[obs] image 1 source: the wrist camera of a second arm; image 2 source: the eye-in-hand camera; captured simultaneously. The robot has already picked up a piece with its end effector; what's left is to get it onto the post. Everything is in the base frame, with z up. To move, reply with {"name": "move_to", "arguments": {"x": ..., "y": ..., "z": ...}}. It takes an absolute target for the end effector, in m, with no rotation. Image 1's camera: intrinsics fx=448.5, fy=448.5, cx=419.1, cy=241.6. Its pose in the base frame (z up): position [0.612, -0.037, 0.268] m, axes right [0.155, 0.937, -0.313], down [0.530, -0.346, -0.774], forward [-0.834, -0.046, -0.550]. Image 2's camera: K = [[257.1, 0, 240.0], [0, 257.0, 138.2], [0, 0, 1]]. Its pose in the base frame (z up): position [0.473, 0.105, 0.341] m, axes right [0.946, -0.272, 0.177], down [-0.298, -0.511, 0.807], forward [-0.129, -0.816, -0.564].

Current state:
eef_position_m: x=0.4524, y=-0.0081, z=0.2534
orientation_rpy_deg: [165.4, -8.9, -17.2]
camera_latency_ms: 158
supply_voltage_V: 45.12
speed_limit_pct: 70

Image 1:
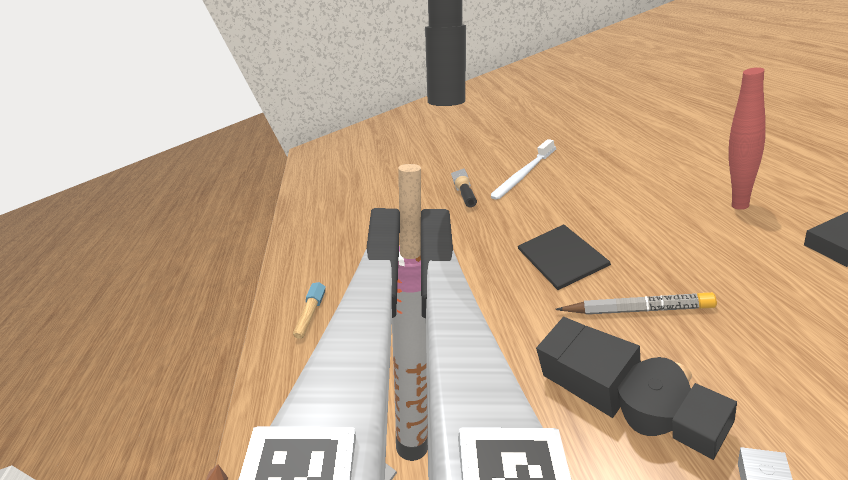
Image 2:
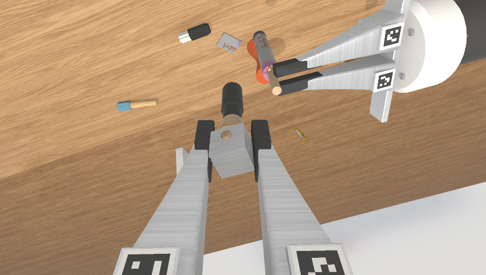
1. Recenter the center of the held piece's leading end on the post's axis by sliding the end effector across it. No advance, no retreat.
{"name": "move_to", "arguments": {"x": 0.4813, "y": -0.0239, "z": 0.2602}}

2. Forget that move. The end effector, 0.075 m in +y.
{"name": "move_to", "arguments": {"x": 0.4524, "y": 0.0669, "z": 0.2534}}
